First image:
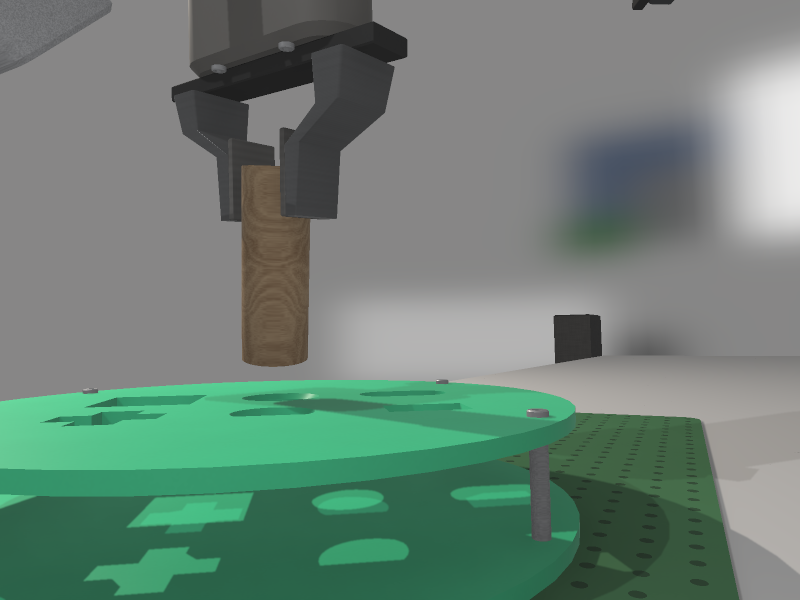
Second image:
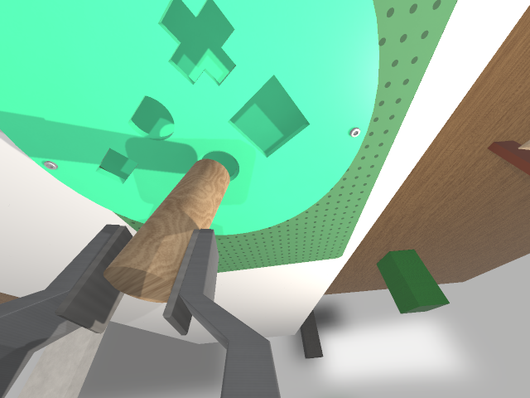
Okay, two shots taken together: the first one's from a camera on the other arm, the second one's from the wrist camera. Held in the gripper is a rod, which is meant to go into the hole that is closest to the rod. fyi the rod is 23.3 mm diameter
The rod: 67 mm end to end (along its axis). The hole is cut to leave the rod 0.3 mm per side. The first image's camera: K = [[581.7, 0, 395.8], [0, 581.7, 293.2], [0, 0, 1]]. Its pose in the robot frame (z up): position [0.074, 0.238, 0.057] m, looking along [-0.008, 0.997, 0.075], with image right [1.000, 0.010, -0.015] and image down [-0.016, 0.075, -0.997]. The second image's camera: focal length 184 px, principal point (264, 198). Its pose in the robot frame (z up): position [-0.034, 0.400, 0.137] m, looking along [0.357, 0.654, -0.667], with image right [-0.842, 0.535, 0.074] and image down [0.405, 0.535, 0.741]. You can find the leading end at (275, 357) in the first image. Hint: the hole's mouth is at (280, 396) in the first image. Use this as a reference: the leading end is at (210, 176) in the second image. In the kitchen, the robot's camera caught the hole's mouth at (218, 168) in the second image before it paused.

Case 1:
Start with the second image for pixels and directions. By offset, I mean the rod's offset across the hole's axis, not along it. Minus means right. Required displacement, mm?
-3.9 mm

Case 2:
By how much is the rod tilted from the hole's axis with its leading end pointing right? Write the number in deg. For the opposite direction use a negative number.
12

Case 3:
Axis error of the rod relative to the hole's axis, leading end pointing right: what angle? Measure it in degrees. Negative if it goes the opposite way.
12

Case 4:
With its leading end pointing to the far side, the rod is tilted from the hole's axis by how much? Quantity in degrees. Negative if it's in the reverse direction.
6

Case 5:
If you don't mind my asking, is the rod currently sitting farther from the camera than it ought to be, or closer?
closer

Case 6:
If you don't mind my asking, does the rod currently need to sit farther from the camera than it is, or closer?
farther
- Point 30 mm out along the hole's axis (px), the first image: (280, 315)
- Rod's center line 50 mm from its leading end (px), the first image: (276, 218)
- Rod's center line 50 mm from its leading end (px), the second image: (169, 243)
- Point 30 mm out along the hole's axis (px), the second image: (213, 201)
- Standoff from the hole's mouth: 14.6 mm
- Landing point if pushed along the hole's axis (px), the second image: (213, 161)
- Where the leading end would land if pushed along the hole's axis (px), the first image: (275, 398)

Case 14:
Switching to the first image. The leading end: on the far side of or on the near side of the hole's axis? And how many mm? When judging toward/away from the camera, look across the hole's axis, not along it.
Near side, 5.4 mm

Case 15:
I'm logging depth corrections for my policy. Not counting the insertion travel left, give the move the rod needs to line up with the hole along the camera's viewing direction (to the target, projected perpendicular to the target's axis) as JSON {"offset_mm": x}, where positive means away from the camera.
{"offset_mm": 5.4}

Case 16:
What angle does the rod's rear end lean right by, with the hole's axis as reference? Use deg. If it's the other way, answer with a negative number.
1
